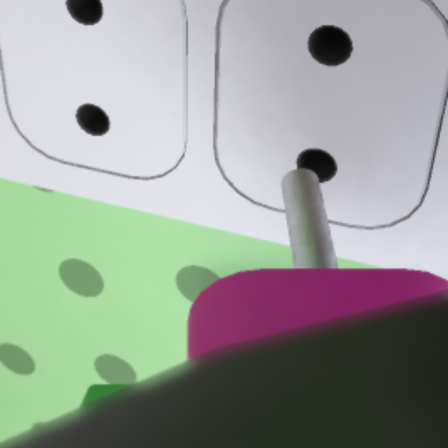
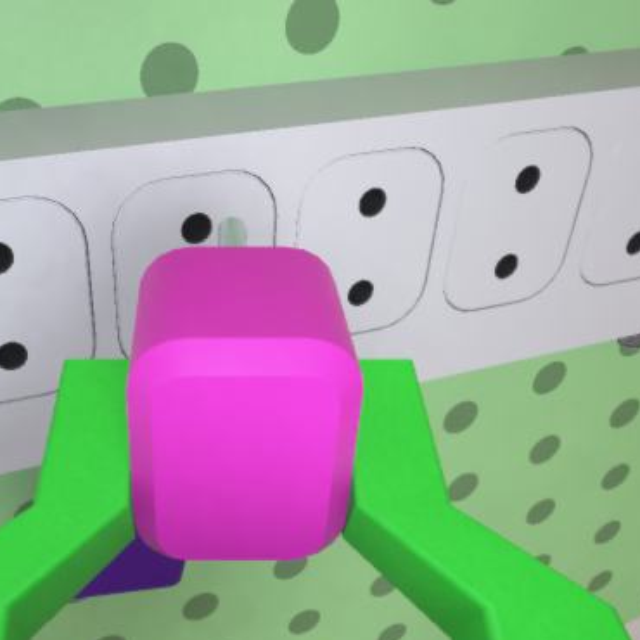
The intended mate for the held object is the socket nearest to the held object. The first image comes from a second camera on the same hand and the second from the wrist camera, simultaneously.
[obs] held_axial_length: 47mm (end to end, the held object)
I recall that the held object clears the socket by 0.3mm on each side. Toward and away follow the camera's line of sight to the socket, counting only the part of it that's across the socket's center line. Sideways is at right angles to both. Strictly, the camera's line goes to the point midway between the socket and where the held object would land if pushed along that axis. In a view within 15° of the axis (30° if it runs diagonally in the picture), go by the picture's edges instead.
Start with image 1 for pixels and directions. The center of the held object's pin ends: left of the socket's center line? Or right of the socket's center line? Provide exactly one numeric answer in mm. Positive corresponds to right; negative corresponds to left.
2.8
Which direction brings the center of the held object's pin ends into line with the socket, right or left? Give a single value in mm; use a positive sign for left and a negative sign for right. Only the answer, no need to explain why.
2.8
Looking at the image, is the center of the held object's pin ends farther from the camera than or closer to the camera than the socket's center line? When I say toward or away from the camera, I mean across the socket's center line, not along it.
Farther
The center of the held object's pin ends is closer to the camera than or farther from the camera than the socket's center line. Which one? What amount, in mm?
Farther, 7.5 mm
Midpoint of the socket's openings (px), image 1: (322, 108)
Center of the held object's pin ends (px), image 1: (293, 242)
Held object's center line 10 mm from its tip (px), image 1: (303, 303)
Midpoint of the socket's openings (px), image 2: (196, 277)
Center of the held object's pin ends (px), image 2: (230, 285)
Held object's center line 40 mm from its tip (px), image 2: (240, 438)
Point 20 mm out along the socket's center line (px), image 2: (237, 330)
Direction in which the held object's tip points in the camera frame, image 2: [0.00, -0.59, 0.81]
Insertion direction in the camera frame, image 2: [-0.34, -0.56, 0.76]
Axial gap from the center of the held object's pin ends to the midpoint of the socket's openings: 19.0 mm
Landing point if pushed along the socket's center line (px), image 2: (190, 237)
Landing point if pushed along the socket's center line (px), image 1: (325, 158)
